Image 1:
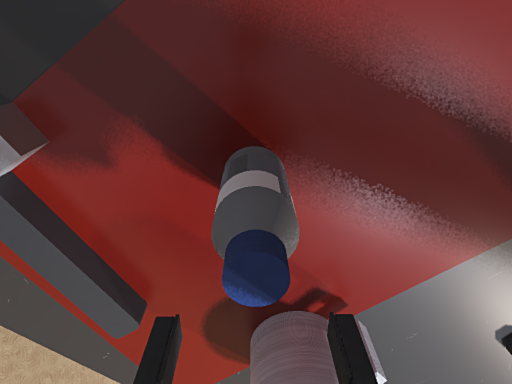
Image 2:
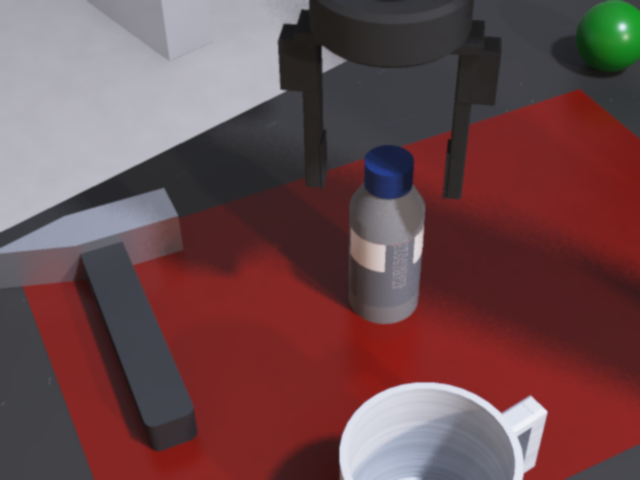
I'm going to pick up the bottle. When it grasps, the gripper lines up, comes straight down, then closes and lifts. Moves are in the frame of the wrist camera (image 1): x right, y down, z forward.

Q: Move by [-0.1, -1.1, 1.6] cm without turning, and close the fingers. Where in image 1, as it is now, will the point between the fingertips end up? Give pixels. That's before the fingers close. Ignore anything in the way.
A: [252, 289]

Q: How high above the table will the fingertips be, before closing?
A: 9.5 cm

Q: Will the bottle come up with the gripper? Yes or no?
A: No

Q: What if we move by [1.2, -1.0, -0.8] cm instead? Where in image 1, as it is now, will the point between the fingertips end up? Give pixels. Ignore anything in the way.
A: [283, 307]

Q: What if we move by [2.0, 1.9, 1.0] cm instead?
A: [297, 357]

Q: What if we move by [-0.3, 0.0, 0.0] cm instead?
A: [248, 324]
